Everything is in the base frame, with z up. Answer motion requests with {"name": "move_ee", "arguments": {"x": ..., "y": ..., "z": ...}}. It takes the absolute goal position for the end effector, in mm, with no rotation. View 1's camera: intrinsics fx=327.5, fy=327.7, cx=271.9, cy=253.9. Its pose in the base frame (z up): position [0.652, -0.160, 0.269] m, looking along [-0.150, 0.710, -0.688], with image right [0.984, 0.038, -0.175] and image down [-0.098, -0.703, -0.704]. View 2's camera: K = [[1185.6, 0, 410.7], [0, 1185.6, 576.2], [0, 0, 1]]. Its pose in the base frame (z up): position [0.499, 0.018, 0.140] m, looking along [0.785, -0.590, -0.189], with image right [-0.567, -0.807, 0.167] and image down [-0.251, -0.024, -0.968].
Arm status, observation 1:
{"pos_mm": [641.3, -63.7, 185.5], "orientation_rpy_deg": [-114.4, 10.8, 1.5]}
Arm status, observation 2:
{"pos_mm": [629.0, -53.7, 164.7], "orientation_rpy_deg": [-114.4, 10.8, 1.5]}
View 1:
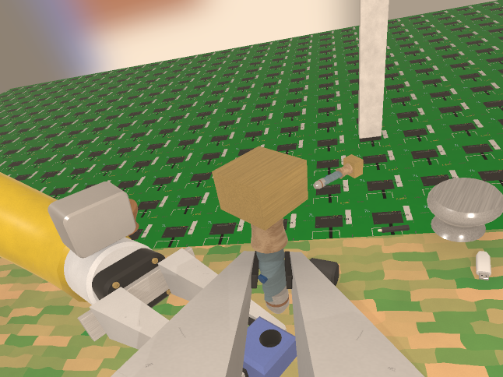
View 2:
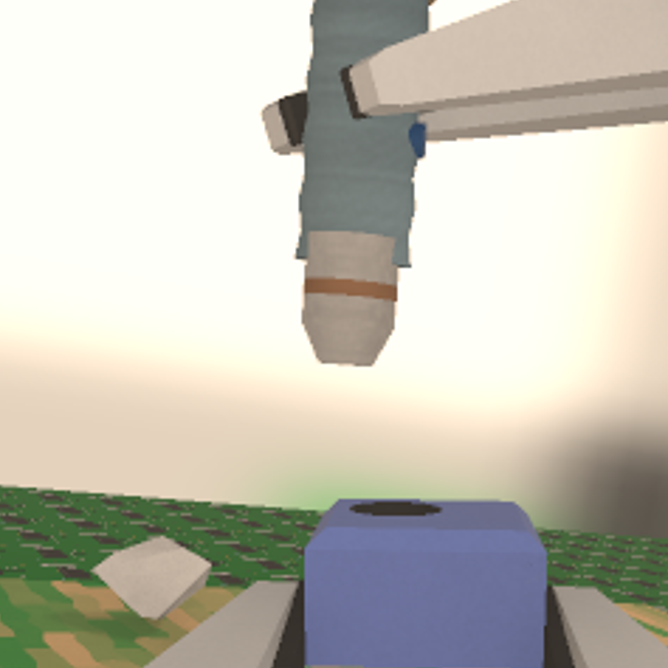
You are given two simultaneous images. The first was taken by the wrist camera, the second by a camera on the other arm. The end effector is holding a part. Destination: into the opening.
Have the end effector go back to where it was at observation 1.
{"name": "move_ee", "arguments": {"x": 641.3, "y": -63.7, "z": 185.5}}

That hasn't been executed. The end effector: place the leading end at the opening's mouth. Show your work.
Now at [629.0, -53.7, 164.7]
Move by [-6.8, -6.5, -16.6]
x: 629.0 - 6.8 = 622.2
y: -53.7 - 6.5 = -60.2
z: 164.7 - 16.6 = 148.1
Final answer: {"name": "move_ee", "arguments": {"x": 622.2, "y": -60.2, "z": 148.1}}
